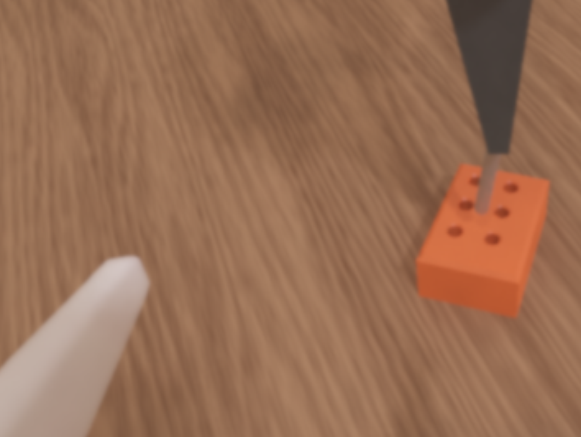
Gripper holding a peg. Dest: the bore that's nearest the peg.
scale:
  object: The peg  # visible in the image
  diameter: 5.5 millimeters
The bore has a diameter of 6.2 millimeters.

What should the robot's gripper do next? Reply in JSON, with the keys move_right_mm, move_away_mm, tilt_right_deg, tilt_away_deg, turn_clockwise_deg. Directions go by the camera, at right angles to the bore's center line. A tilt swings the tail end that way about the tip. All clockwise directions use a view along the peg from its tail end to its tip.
{"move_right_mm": 4.6, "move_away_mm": -1.4, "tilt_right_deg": -7, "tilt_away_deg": 8, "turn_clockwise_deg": 0}
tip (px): [481, 208]
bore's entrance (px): [492, 238]
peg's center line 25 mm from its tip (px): [490, 166]
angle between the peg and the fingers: 17 degrees
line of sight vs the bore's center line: 43 degrees
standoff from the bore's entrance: 14.5 mm
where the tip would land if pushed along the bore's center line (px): [480, 235]
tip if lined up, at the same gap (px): [493, 211]
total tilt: 10 degrees
